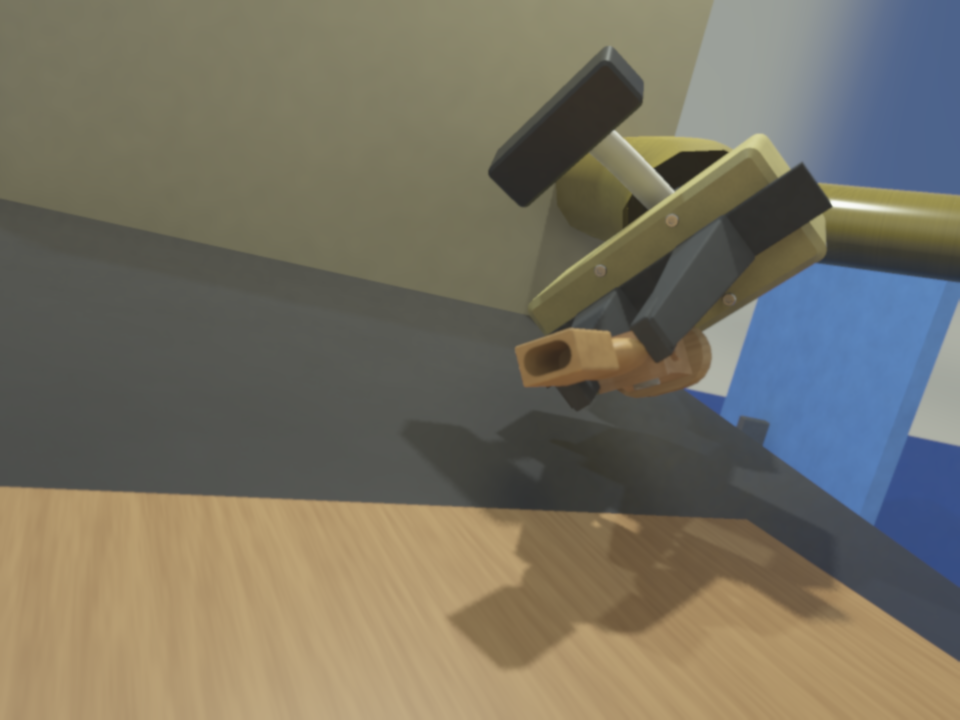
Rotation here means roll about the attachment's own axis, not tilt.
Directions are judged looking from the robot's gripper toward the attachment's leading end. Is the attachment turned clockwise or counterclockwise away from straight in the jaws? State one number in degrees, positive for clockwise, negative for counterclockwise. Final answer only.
-14
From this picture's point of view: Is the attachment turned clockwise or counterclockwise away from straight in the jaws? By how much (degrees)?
clockwise, 14°
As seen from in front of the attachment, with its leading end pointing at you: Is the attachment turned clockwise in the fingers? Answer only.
yes
